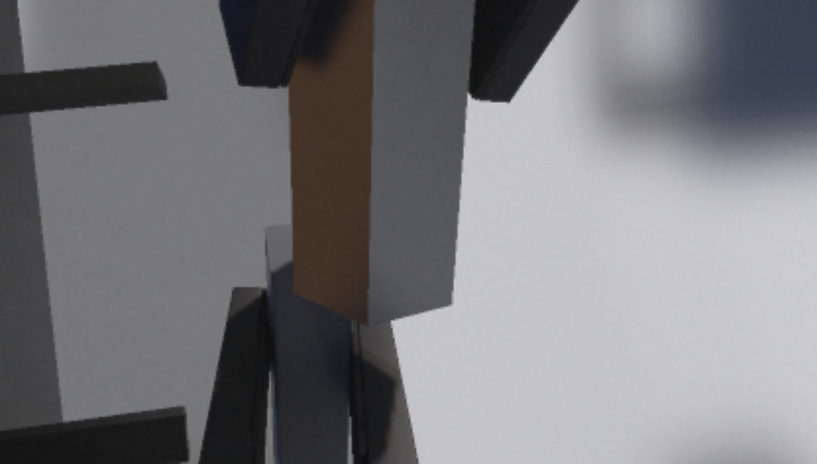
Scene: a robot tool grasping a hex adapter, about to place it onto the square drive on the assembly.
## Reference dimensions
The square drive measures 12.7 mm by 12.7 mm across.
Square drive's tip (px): (307, 245)
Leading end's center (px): (375, 275)
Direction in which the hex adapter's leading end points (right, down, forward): [0.01, 0.90, 0.44]
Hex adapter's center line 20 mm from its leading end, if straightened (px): (380, 156)
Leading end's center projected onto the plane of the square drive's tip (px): (375, 281)

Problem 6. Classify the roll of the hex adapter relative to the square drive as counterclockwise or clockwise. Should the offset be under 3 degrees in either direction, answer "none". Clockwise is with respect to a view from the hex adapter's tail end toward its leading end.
Clockwise

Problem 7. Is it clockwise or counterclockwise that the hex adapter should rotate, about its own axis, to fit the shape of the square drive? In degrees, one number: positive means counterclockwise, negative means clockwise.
16

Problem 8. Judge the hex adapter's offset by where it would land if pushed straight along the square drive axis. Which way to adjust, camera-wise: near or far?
Far.

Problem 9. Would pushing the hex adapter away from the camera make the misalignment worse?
No

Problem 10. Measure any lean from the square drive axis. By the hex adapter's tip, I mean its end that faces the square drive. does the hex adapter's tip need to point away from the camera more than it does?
yes

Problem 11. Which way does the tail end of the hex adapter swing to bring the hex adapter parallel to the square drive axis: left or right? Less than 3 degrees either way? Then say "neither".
neither

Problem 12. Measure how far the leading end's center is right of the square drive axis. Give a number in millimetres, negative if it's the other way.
10.3

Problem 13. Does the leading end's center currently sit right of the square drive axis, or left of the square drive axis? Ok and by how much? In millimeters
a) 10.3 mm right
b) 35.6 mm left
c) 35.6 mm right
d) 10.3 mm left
a
